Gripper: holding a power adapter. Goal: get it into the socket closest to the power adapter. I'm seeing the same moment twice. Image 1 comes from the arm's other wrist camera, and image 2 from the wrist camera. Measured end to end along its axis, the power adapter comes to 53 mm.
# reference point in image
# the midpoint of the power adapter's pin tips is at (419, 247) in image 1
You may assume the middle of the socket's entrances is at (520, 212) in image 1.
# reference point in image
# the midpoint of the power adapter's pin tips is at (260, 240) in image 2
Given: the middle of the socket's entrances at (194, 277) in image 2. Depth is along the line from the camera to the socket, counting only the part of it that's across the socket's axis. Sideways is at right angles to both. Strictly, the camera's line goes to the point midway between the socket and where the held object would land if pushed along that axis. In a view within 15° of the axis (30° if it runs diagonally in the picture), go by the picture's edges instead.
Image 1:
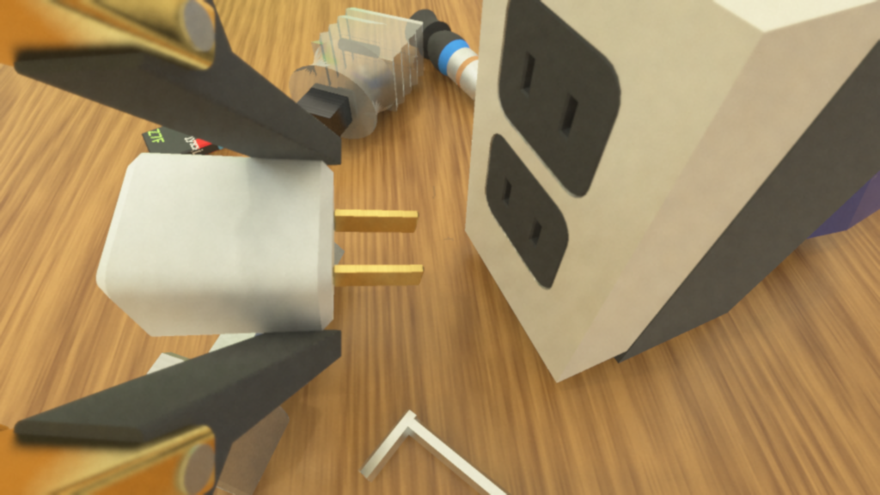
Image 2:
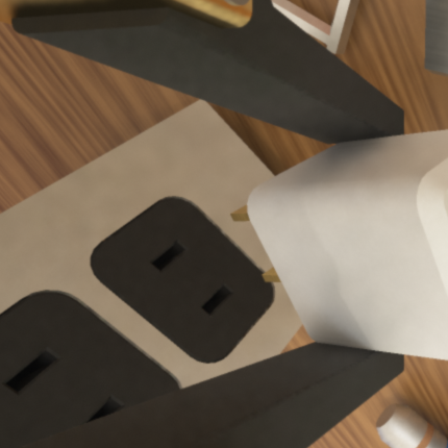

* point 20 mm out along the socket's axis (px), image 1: (437, 241)
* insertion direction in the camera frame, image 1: [0.92, -0.32, 0.24]
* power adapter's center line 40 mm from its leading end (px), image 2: (431, 240)
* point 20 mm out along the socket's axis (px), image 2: (248, 247)
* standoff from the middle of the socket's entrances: 24.0 mm
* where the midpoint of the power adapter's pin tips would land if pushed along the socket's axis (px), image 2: (194, 277)
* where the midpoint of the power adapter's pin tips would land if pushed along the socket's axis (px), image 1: (520, 212)
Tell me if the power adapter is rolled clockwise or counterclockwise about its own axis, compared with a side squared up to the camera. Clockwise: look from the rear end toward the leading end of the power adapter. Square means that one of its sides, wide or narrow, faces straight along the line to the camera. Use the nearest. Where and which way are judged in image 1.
counterclockwise
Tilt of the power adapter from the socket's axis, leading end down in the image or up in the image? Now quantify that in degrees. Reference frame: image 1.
down, 19°
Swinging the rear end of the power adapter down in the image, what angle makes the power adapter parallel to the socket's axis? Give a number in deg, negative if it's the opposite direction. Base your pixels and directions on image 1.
19
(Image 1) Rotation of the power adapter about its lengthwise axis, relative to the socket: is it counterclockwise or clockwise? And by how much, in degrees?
clockwise, 9°
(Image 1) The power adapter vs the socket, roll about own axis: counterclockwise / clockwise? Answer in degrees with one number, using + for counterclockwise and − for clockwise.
-9
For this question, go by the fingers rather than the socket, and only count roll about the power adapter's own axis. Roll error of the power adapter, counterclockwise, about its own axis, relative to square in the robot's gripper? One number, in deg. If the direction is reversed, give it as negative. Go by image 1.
30
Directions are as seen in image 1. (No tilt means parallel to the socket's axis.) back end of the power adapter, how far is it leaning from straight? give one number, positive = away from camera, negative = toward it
+2°
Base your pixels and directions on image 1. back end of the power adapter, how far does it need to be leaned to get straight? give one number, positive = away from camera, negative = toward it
-2°
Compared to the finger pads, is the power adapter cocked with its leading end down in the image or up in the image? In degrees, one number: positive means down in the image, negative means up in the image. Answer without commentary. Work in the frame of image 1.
0
